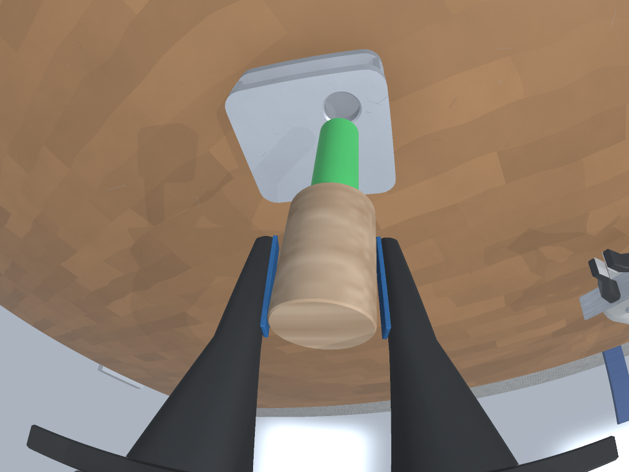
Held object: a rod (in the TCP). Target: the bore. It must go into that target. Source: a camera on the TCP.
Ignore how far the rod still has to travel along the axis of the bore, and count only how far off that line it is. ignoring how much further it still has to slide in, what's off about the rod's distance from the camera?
it's too close
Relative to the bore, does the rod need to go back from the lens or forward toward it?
Back from the lens, 7.8 mm.
